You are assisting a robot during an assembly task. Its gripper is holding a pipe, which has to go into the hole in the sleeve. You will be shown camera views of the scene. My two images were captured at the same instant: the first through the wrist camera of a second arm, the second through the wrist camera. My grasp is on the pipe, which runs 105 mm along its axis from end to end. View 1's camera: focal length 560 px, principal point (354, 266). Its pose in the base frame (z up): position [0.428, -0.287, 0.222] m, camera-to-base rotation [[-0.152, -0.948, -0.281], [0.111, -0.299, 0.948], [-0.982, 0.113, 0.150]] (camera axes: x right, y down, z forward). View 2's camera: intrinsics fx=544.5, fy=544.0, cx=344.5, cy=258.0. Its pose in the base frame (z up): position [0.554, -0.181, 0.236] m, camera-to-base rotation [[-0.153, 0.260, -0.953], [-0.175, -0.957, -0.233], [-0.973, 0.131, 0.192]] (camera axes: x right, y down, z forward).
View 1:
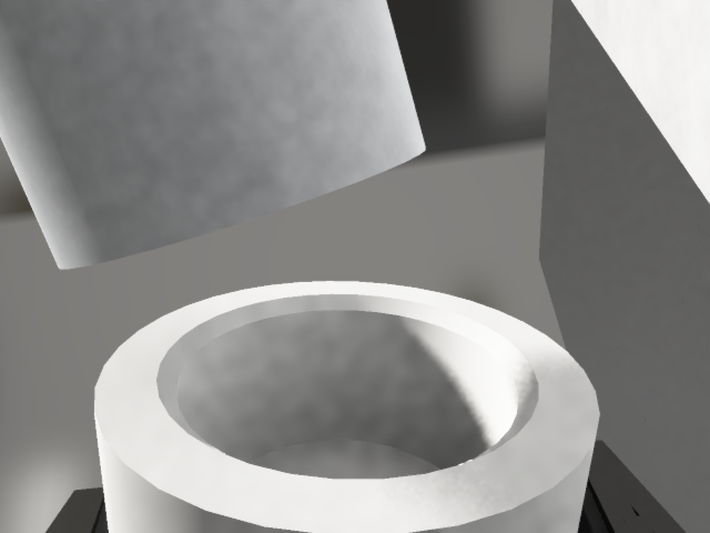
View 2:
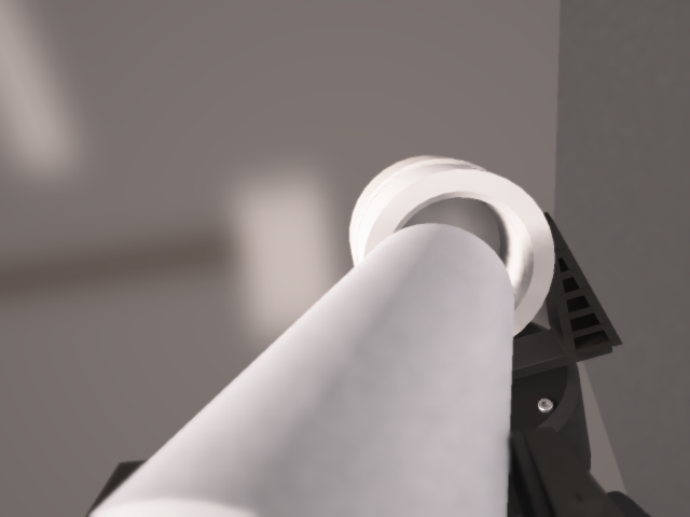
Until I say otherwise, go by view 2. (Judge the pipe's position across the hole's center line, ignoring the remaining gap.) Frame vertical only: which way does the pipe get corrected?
Toward the top
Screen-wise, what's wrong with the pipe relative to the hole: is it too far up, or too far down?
It's too far down on the screen.
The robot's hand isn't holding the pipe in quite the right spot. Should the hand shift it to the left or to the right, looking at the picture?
It should shift it to the right.
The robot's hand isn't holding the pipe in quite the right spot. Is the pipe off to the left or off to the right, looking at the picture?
It's off to the left.
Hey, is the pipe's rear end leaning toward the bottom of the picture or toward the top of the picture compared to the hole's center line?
Down
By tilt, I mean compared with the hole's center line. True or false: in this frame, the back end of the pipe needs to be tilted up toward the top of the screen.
True
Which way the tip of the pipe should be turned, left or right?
It should be turned to the left.
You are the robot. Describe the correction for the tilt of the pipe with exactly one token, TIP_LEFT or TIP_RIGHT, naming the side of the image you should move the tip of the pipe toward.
TIP_LEFT
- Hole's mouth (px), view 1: (349, 358)
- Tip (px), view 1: (249, 201)
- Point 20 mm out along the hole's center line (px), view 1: (355, 193)
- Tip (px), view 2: (433, 299)
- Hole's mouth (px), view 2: (458, 266)
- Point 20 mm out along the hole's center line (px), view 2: (477, 286)
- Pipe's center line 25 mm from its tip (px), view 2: (416, 336)
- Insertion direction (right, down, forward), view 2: [-0.03, -0.23, 0.97]
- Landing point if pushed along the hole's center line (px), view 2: (421, 279)
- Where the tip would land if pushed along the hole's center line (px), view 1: (252, 356)
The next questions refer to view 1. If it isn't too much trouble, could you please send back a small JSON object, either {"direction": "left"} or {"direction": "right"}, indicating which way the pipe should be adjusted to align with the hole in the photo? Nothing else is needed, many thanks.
{"direction": "right"}
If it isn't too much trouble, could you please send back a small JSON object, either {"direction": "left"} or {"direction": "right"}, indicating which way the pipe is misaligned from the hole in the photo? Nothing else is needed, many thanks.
{"direction": "left"}
